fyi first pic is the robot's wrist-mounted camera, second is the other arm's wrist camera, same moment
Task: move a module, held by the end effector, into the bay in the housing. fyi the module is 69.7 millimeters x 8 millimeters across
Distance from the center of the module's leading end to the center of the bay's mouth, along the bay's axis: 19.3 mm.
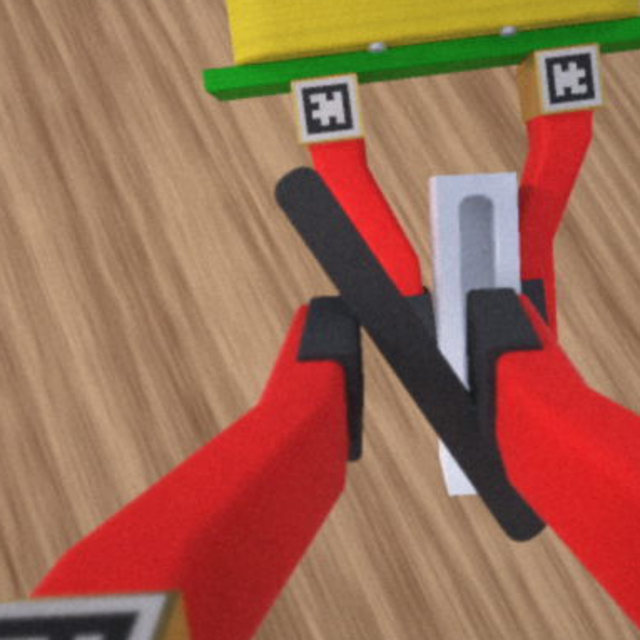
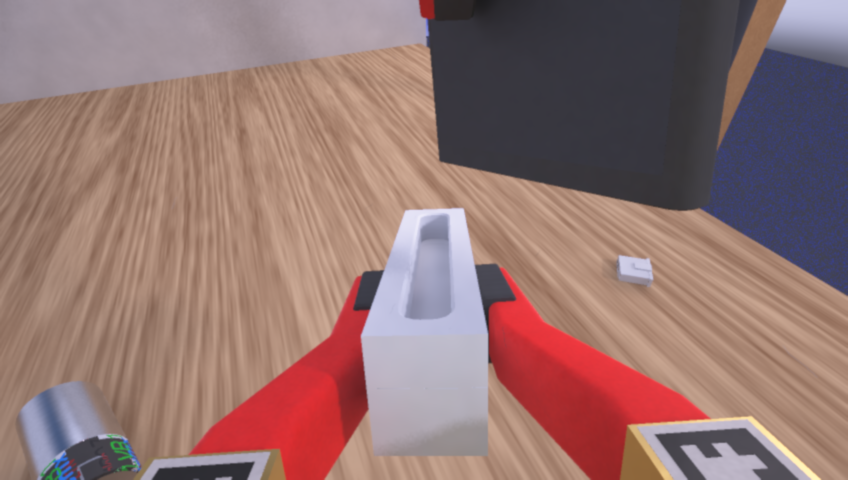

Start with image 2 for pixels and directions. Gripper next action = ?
Tilt the module's rear end 2° to the right and 3° away from the viewer, pivoting on its leading end. Turn it 32° clockwise, as seen from its rear end. Move the module 23.7 mm to the left and 7.1 mm away from the viewer. Then push it straight in.
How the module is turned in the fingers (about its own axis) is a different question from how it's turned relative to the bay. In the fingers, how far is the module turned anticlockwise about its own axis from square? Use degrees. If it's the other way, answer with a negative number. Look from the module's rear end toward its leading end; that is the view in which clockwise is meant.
32
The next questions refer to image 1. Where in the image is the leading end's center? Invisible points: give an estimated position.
(392, 319)
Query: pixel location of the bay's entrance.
(482, 335)
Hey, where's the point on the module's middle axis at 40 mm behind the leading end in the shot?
(410, 350)
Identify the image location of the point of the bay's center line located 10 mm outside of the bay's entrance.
(489, 344)
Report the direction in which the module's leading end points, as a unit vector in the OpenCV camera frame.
[-0.08, -0.01, 1.00]
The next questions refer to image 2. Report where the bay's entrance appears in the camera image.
(431, 248)
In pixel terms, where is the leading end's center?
(532, 175)
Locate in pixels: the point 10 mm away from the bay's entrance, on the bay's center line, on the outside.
(429, 210)
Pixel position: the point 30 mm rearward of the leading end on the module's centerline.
(531, 20)
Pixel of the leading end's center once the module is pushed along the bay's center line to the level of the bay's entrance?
(529, 258)
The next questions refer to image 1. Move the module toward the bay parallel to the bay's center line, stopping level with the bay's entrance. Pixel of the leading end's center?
(390, 305)
